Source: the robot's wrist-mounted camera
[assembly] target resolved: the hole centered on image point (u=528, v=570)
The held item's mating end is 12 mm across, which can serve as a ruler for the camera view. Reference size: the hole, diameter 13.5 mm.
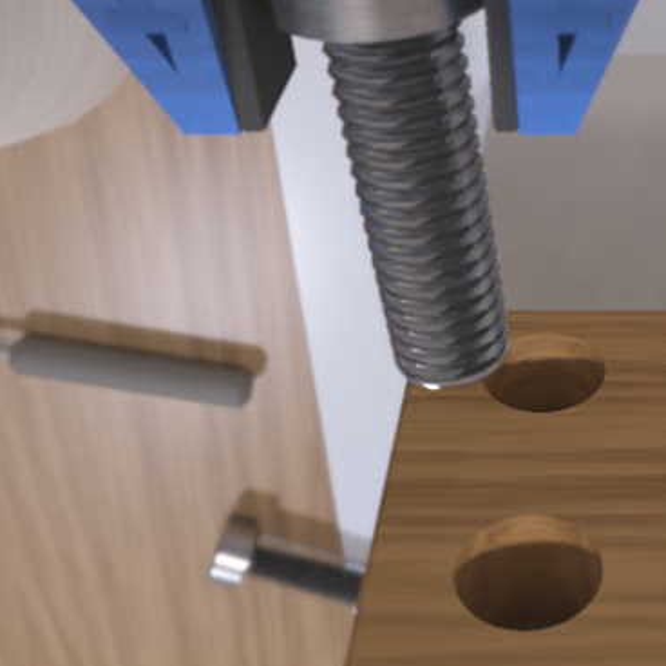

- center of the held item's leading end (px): [453, 354]
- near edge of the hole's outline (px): [535, 630]
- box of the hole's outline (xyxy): [453, 515, 602, 630]
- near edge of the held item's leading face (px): [455, 390]
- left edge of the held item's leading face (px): [396, 362]
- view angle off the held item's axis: 53°
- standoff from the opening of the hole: 7 mm
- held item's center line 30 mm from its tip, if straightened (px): [422, 80]
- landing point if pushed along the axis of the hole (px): [459, 408]

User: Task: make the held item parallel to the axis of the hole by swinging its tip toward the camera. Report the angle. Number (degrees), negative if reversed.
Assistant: -1

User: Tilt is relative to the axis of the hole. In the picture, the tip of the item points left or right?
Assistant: right

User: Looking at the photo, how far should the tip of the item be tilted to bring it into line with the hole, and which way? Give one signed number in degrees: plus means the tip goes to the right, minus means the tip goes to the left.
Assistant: -3°

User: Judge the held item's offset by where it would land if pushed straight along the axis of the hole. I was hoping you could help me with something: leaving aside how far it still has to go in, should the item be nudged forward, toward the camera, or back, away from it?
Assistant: forward

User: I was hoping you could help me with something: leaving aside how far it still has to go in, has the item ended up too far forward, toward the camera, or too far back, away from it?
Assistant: back

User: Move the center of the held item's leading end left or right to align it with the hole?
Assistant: right

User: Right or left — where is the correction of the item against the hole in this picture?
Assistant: Right
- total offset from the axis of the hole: 23 mm
